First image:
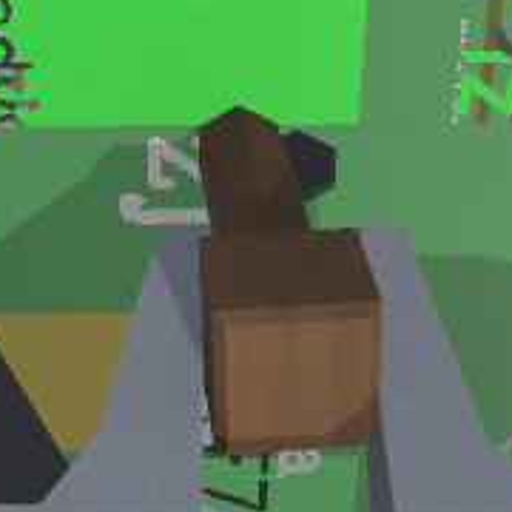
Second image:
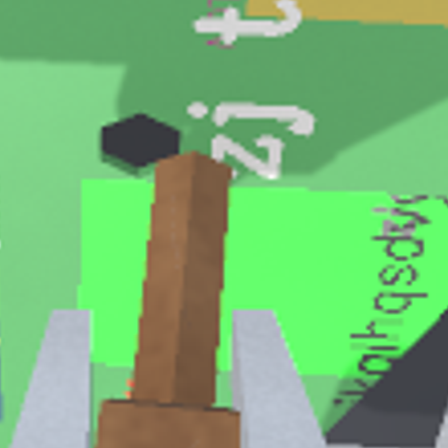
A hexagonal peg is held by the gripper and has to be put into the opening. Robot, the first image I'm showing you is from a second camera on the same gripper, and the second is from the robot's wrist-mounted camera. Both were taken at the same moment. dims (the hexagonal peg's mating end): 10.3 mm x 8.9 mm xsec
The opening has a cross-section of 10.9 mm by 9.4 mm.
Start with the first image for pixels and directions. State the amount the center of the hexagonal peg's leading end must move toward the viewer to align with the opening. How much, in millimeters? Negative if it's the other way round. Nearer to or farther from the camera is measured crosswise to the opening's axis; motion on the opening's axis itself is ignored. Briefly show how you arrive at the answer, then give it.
The first image: leading end at (238, 146), opening at (294, 169)
The second image: leading end at (193, 176), opening at (140, 146)
Let g be the gap along the axis, d the offset away from the first image's camera, and s the offset to the right in the first image
s ≈ -6.0 mm
In the first image it looks -3.4 mm out along the axis: 0.57 g + 0.82 d + 0.02 s = -3.4
In the second image it looks 3.3 mm out along the axis: 0.7 g - 0.71 d + 0.1 s = 3.3
Solving: g = 0.9 mm, d = -4.6 mm
=> -4.6

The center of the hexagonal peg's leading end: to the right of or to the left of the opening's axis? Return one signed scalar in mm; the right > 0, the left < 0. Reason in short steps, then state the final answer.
Leading end at (238, 146), opening at (294, 169)
Gap along the axis ≈ 0.9 mm
Pushed straight in, it lands at (238, 142)
Its miss has a component of 52.9 px to the left
Scale that way ≈ 8.84 px/mm
Offset = 52.9 / 8.84 = 6.0 mm
=> -6.0

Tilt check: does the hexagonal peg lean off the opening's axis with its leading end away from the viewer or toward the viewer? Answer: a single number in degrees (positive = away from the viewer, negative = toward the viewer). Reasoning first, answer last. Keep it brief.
Leading end at (238, 146)
30 mm back along its center line: (271, 278)
If it were straight, that would be at (254, 318)
The difference has a component of 34.9 px toward the viewer
At about 8.24 px/mm, that's 34.9 / 8.24 = 4.2 mm
Its back end leans asin(4.2 / 30) = 8° that way, so its leading end points away from the viewer
=> 8

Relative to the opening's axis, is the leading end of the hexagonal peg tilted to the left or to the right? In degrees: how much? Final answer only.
Left, 4 deg

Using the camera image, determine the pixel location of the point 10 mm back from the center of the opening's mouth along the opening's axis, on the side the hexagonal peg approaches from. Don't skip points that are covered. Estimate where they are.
(301, 220)

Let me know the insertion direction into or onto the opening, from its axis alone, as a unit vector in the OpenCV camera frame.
[-0.05, -0.51, 0.86]

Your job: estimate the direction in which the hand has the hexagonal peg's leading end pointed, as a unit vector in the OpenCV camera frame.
[-0.10, -0.37, 0.92]

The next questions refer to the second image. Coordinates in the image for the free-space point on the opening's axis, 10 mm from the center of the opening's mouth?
(136, 208)

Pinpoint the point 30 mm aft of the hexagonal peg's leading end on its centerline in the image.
(173, 402)

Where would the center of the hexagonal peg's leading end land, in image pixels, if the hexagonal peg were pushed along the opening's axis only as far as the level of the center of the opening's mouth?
(193, 171)
